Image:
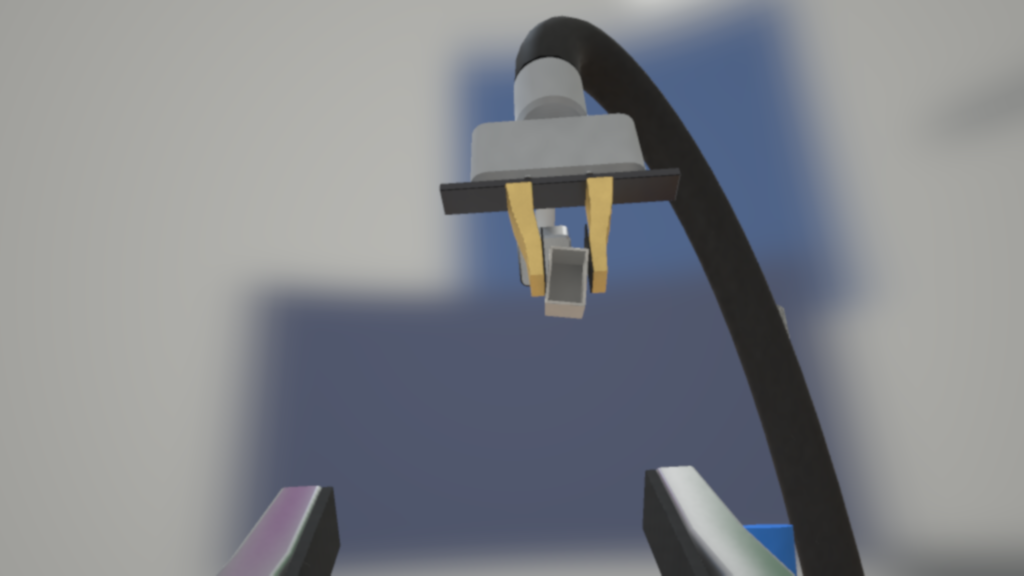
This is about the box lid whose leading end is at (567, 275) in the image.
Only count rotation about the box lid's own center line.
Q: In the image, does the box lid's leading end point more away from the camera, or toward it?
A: Toward
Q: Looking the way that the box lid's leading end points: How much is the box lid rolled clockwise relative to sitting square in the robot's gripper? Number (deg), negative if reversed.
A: -8.5
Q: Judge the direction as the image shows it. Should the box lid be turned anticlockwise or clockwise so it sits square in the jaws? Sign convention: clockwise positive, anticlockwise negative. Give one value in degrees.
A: -8.5
